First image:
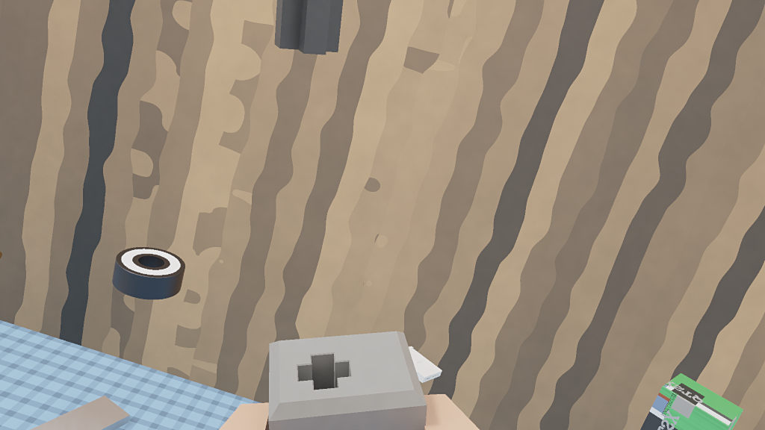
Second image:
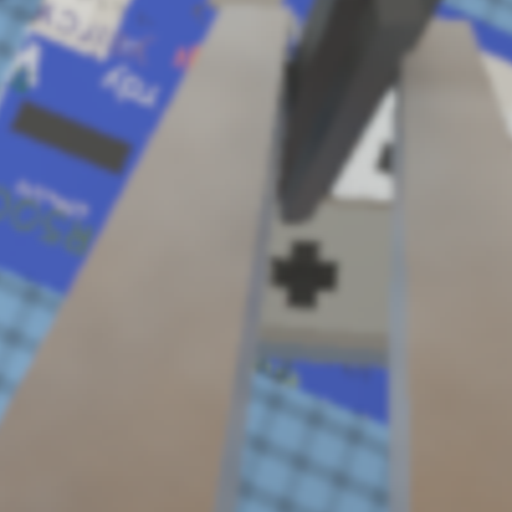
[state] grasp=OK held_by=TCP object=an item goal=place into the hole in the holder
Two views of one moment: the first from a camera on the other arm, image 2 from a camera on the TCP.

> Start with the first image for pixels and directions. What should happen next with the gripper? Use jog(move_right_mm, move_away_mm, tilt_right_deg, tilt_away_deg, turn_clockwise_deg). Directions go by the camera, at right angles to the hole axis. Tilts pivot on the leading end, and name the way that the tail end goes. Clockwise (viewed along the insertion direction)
jog(1.2, 0.9, -7, -1, 13)
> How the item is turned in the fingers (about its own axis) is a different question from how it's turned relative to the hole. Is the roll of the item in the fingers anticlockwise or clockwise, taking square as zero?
Anticlockwise
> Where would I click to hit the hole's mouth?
(324,370)
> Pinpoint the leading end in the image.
(306,48)
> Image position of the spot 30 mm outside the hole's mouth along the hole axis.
(319,207)
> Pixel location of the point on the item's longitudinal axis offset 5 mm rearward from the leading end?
(309,7)
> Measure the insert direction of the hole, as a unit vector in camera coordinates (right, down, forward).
[-0.02, 0.90, 0.43]
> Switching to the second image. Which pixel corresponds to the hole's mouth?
(303,274)
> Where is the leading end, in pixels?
(290,186)
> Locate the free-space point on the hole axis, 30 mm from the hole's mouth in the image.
(303,226)
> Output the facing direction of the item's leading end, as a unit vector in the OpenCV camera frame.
[-0.11, 0.39, 0.91]
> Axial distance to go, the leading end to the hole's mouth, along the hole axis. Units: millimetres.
53.0 mm
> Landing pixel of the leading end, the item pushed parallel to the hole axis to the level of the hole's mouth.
(294,279)
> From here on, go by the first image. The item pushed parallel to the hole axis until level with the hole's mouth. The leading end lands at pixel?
(317,374)
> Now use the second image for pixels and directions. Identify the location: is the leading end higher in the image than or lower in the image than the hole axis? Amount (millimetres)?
0.7 mm lower
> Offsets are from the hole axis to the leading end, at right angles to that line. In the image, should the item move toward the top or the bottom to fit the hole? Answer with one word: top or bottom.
top
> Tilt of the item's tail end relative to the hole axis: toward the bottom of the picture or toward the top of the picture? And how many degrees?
0 degrees
